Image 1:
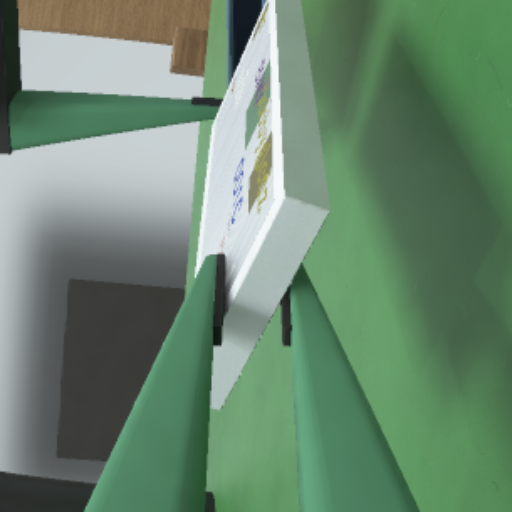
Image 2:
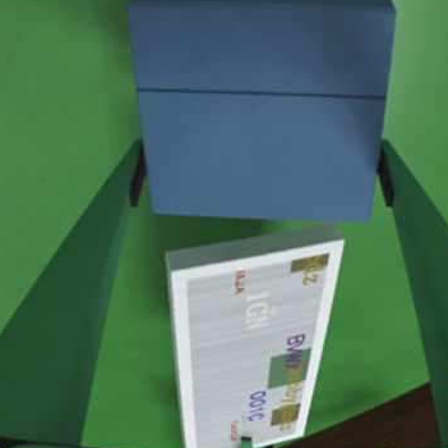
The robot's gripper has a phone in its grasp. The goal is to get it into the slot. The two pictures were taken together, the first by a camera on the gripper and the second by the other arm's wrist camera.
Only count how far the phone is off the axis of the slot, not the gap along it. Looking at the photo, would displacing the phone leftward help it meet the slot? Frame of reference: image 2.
No

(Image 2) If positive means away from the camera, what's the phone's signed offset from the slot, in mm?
+2.8 mm

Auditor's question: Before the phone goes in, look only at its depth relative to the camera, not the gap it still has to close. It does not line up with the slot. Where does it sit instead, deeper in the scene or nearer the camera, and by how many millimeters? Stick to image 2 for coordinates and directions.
Deeper in the scene, 2.8 mm

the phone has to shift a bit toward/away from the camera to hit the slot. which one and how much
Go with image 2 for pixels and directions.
toward, 2.8 mm

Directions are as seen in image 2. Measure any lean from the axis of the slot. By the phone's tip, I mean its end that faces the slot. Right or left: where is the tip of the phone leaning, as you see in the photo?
right

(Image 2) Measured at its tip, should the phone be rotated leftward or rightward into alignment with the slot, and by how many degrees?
Leftward, 3.1°

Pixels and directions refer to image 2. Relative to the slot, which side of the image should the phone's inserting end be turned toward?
Left
